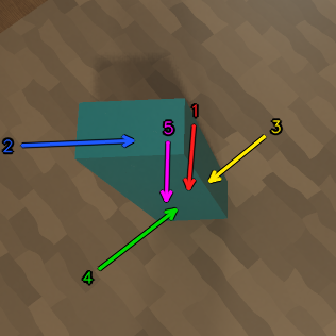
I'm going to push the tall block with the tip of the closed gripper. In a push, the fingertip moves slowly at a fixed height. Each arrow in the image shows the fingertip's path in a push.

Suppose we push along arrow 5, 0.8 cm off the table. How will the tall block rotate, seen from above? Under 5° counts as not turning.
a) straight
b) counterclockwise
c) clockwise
b
